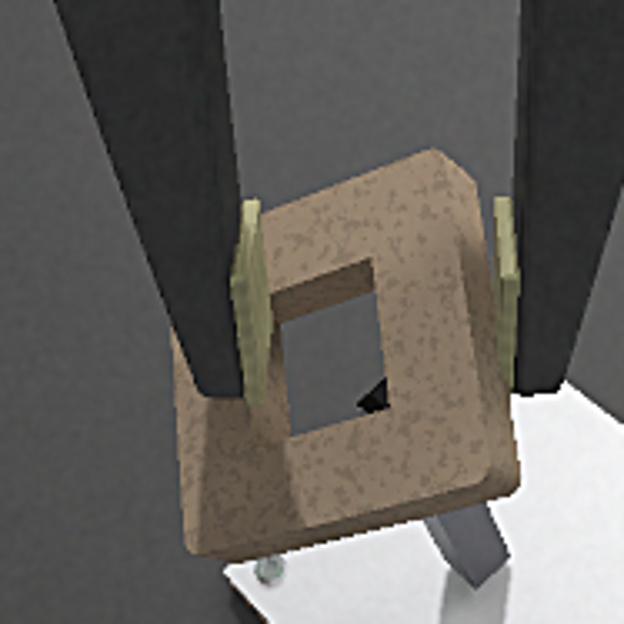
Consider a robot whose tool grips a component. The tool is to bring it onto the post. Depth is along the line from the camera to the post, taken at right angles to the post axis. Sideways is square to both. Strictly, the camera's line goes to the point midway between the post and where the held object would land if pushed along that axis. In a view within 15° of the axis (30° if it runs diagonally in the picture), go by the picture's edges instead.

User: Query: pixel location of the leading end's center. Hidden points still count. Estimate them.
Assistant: (350, 372)
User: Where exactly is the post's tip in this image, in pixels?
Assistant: (393, 392)
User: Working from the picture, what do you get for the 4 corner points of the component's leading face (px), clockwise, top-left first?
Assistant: (207, 272), (474, 172), (526, 493), (229, 567)
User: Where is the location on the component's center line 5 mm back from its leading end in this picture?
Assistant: (323, 359)
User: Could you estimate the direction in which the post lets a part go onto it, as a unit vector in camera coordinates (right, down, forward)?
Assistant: [0.24, 0.57, 0.79]
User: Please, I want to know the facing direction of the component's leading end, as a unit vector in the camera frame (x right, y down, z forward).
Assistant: [0.47, 0.29, 0.84]
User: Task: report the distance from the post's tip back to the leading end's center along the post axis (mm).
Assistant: 8.2
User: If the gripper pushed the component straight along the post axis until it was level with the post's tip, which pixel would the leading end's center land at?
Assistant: (372, 413)
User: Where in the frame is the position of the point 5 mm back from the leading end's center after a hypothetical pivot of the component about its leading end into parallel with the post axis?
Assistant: (335, 344)
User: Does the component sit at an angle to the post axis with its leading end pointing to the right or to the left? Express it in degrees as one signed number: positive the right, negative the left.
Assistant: 20
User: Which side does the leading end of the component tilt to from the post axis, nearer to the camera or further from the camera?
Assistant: further
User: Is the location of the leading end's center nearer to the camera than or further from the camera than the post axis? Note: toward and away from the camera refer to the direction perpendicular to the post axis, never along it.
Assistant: nearer
